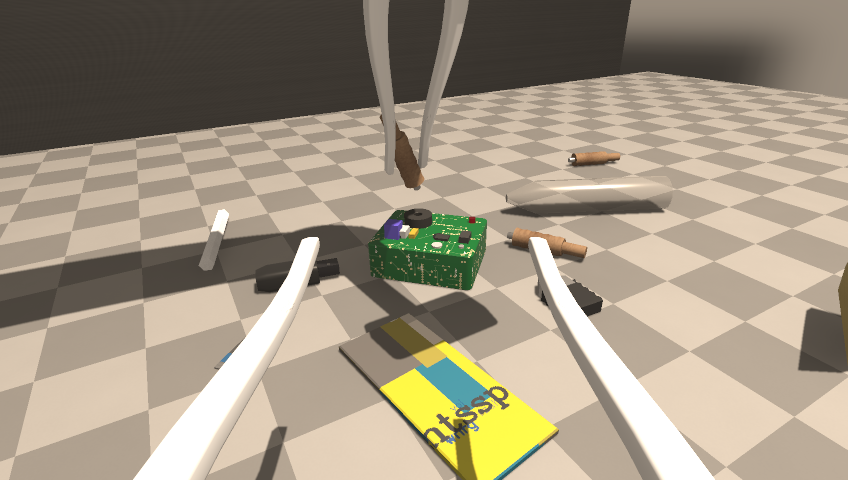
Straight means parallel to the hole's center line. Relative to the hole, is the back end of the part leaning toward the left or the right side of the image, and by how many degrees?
Toward the left side, 18 degrees
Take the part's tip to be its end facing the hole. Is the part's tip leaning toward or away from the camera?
It's leaning away from the camera.
